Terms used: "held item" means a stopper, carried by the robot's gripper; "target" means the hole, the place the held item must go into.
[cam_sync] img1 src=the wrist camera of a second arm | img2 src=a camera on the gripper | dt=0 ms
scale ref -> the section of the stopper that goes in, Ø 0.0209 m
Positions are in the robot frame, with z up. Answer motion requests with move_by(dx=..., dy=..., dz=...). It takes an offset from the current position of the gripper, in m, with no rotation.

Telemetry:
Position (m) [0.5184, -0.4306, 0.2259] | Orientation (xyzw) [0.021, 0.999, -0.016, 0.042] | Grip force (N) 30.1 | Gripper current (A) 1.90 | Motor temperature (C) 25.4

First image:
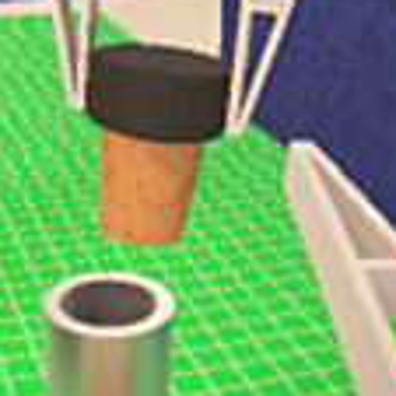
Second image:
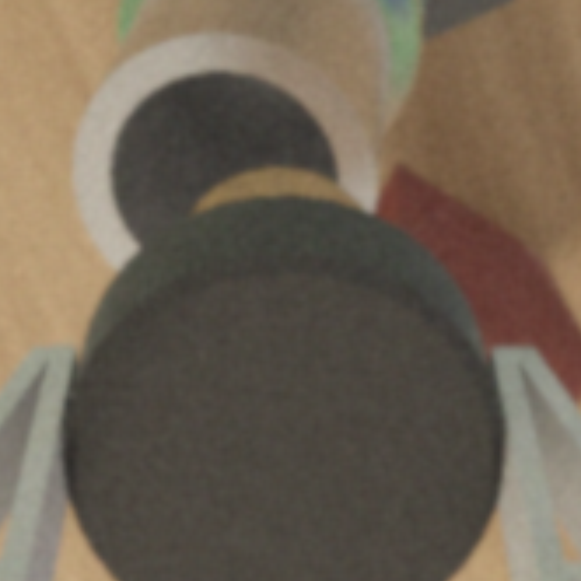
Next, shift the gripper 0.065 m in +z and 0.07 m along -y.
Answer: move_by(dx=0.0000, dy=-0.0700, dz=0.0650)
